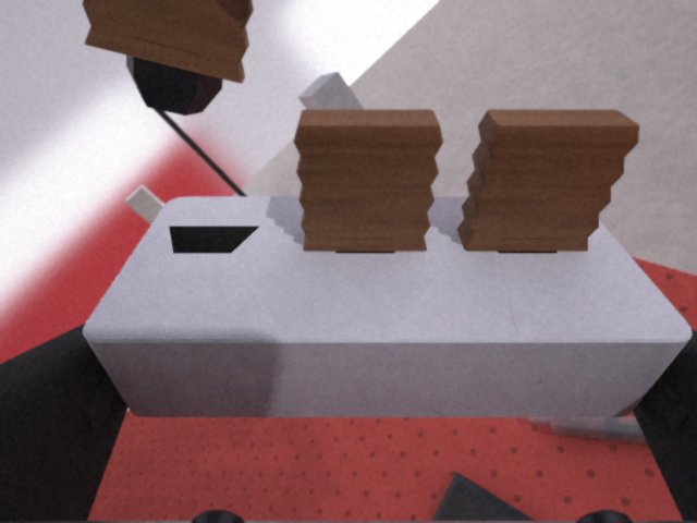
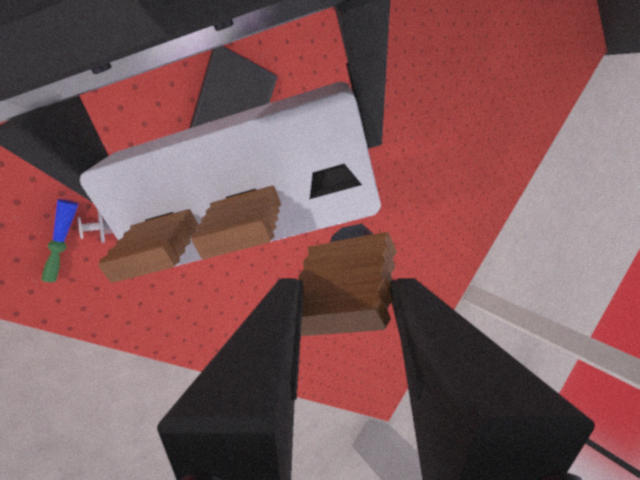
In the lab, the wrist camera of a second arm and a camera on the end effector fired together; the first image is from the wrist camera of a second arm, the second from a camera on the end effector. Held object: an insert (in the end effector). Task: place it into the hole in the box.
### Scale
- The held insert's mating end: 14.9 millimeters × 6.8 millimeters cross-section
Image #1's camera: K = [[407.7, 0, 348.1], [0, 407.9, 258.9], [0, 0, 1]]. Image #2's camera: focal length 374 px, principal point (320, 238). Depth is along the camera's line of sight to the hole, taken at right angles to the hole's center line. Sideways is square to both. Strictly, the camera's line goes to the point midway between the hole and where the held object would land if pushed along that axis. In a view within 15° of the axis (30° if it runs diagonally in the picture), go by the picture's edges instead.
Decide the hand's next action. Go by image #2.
Swing the insert's back end 13° right and 11° towards the camera, pivoting on its leading end. Turn it 7° clockwise, as seen from its back end. Shift the insert 4.8 mm left and 6.5 mm towards the camera. Then guide it straight in.

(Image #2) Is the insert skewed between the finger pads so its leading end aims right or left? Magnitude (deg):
right, 12°
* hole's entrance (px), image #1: (208, 239)
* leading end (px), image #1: (169, 108)
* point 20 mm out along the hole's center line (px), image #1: (180, 132)
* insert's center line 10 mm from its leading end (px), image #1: (172, 41)
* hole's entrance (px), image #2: (332, 180)
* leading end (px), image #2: (354, 231)
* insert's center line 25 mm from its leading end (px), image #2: (338, 306)
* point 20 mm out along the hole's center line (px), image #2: (334, 209)
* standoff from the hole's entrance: 21.2 mm
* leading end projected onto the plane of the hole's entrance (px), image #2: (349, 197)
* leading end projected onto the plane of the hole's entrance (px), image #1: (199, 217)

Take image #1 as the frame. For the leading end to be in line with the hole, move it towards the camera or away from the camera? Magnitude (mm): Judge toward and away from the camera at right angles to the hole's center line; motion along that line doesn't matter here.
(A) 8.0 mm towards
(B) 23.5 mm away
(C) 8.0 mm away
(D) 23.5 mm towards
A

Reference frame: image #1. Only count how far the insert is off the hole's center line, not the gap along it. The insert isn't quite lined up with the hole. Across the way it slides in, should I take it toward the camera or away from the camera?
toward
